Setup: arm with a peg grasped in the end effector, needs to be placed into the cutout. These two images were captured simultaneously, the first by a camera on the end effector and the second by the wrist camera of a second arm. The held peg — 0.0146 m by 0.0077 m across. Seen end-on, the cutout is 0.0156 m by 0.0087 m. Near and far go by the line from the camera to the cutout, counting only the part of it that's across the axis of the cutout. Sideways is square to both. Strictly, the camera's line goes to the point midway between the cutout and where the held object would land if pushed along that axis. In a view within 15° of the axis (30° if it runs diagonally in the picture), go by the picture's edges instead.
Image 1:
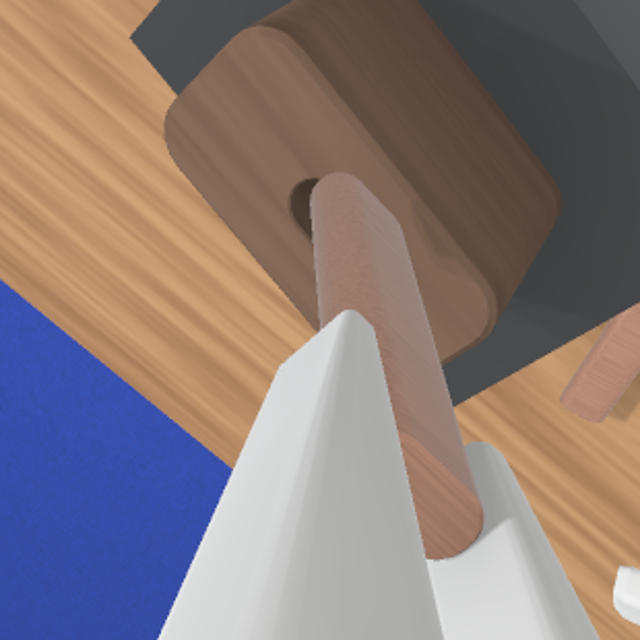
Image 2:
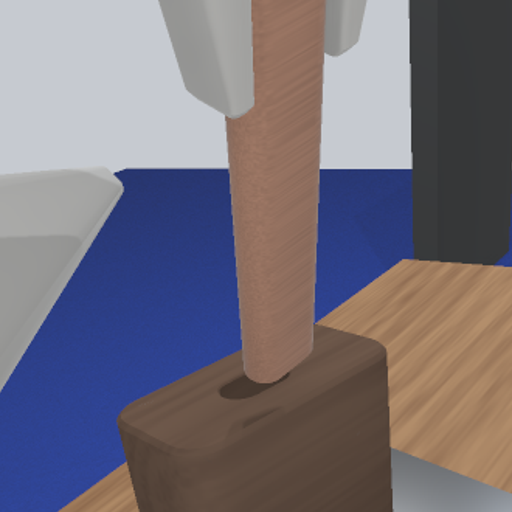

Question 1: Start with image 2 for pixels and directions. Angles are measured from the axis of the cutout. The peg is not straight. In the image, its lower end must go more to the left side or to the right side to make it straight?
right
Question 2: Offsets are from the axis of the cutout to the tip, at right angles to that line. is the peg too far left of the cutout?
no
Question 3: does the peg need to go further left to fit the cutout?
yes
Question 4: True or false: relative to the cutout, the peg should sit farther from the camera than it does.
True
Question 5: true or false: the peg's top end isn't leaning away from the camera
true
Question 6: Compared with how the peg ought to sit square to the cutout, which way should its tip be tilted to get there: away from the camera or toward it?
Toward it
